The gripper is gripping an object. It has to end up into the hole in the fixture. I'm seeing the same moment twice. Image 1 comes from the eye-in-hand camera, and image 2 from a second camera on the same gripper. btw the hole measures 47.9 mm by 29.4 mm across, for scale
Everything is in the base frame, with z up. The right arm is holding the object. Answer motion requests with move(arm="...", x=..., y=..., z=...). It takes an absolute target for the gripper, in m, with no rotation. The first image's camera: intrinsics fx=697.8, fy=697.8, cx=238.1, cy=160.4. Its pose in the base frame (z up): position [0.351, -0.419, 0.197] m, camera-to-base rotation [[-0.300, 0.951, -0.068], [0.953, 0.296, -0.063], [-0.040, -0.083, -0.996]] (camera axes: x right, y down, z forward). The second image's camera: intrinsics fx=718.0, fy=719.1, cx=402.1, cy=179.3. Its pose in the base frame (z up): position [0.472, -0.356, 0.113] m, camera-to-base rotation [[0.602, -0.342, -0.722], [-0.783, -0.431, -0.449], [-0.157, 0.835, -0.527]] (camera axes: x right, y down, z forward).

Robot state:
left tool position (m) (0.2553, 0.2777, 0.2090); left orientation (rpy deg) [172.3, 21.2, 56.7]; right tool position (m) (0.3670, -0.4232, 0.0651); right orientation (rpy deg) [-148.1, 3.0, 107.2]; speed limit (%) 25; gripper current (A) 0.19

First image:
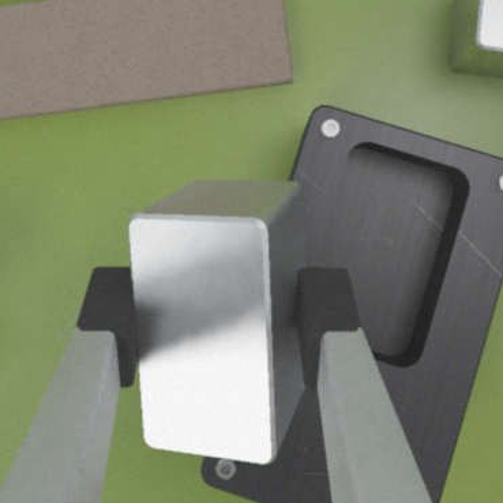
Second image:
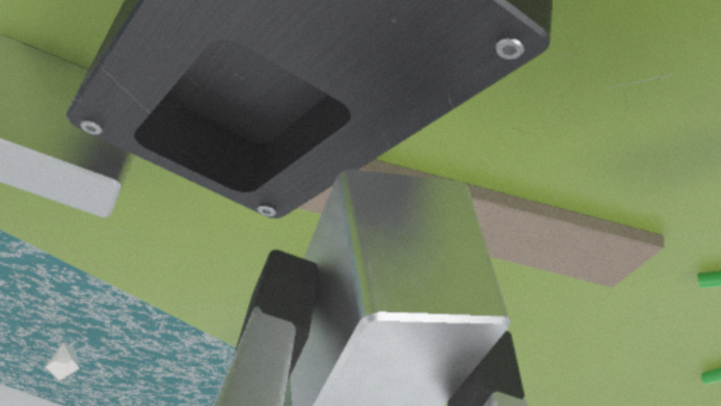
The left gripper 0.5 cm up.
move(arm="left", x=0.2553, y=0.2777, z=0.2140)

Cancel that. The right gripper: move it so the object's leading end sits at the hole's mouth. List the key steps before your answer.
Now at (0.3670, -0.4232, 0.0651)
Move by (-0.0140, 0.0281, -0.0194)
x: 0.3670 - 0.0140 = 0.3530
y: -0.4232 + 0.0281 = -0.3951
z: 0.0651 - 0.0194 = 0.0457
So: move(arm="right", x=0.3530, y=-0.3951, z=0.0457)
